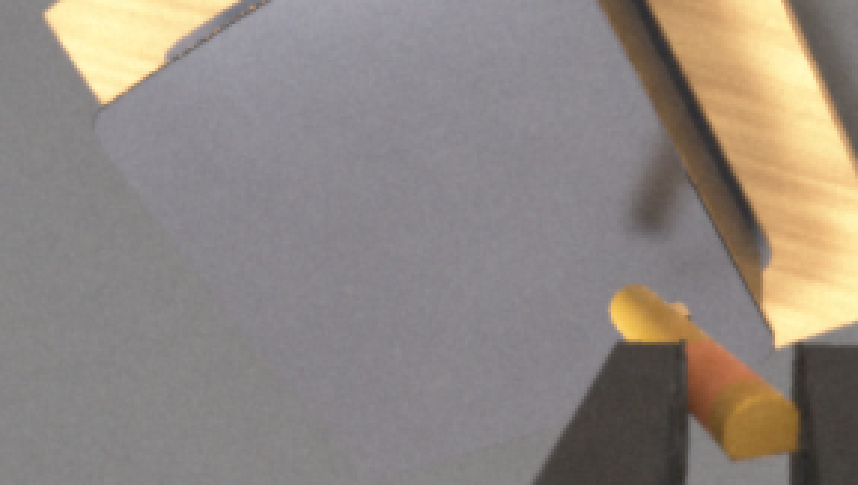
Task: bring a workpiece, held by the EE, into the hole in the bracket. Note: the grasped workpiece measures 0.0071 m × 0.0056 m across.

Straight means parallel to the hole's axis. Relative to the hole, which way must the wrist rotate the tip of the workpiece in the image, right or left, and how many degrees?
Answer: Right, 12.7 degrees

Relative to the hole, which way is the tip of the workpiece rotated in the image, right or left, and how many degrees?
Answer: Left, 12.7 degrees

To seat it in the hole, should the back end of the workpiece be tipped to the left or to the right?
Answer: left

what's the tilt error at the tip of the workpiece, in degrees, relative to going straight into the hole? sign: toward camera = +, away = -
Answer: -28.7°

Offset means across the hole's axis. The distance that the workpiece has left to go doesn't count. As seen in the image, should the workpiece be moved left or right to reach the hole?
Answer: Right

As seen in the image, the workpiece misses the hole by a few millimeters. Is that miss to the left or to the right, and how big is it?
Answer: To the left, 5 mm

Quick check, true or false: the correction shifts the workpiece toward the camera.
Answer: False

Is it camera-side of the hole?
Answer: Yes.

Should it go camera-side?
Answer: No.

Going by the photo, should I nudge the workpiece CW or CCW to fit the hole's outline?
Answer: Nudge it 23.9° CCW.

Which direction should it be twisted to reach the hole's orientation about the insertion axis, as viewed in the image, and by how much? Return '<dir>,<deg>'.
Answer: counterclockwise,23.9

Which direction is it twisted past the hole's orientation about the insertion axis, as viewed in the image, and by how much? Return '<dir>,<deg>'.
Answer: clockwise,23.9
